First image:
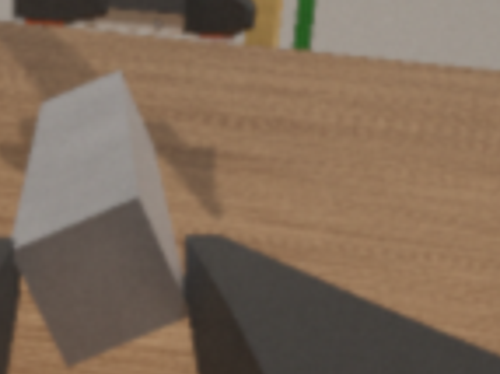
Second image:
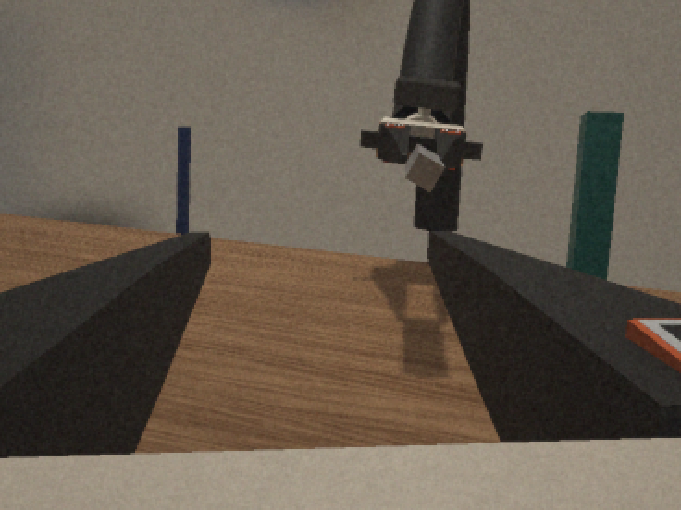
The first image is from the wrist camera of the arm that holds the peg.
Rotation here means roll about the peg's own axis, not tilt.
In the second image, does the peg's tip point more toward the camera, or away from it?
toward
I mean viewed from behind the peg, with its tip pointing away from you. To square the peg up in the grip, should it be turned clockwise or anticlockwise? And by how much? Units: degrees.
23° clockwise
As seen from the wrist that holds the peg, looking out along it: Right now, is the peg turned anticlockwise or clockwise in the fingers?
anticlockwise
